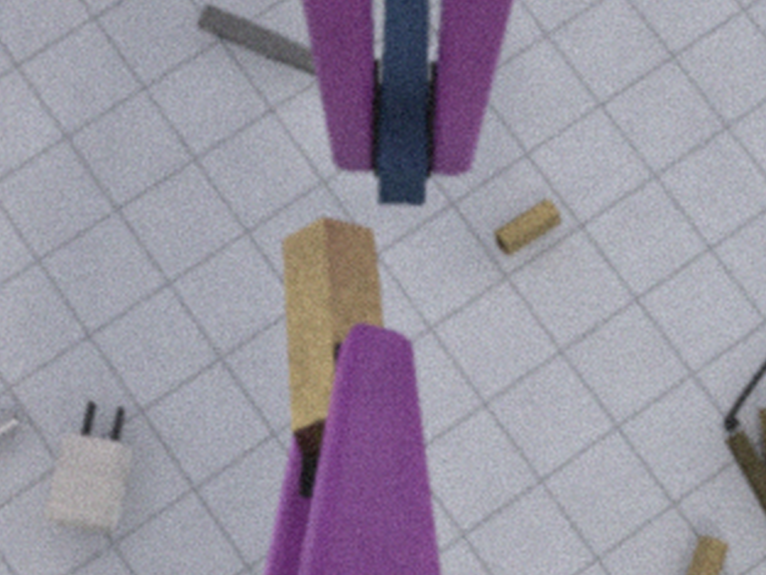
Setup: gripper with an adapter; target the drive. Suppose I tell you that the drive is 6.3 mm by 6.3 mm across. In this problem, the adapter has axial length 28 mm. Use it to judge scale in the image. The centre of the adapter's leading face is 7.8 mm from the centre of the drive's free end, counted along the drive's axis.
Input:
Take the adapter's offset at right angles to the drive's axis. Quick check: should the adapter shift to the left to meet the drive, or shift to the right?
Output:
It should shift to the right.
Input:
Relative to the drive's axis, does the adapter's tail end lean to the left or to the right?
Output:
Right
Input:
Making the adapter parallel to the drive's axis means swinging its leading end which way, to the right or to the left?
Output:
Right
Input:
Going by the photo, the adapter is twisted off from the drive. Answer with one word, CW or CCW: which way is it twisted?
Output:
CCW
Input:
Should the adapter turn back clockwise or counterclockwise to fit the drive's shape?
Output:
clockwise
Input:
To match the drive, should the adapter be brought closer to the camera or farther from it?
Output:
Closer
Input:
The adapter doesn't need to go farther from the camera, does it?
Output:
No, it doesn't.
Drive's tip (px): (401, 188)
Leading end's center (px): (331, 248)
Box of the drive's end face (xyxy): [377, 170, 427, 205]
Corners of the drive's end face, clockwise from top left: (377, 170), (427, 172), (424, 205), (377, 203)
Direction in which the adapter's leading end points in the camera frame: [-0.09, -0.93, 0.36]
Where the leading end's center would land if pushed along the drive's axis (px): (334, 200)
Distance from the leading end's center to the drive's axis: 9 mm
